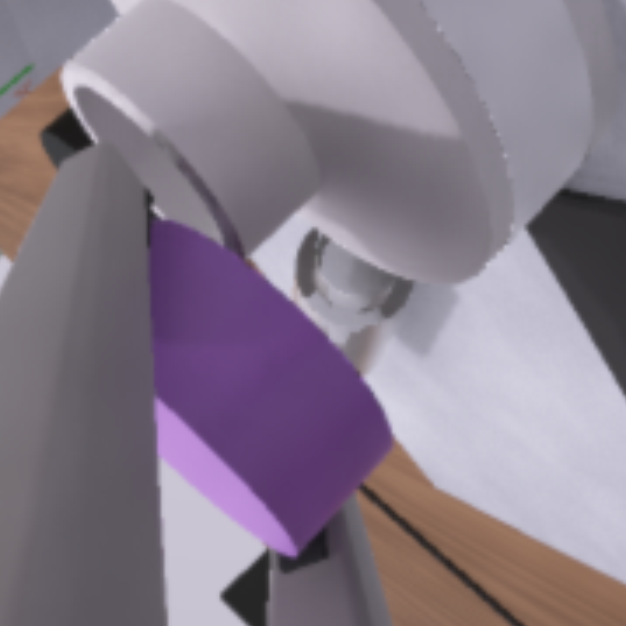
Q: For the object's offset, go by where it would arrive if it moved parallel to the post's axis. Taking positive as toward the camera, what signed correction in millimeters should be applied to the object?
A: -6 mm
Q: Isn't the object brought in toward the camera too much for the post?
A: Yes
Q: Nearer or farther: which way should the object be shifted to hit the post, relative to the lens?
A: Farther
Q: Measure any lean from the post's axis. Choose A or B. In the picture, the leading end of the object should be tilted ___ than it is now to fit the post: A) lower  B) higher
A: A
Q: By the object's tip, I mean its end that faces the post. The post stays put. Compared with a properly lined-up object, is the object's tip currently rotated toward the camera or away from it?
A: The tip is rotated 3.6° away from the camera.
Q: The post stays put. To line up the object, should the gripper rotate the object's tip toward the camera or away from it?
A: Rotate the tip 3.6° toward the camera.
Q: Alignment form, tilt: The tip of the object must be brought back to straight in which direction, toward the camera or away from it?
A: The tip must be brought back 3.6° toward the camera.
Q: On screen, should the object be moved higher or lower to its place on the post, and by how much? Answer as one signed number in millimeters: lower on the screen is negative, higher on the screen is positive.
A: +19 mm
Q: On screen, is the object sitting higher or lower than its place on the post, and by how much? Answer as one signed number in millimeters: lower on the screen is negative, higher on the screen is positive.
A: -19 mm
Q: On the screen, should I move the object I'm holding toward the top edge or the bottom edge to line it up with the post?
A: top
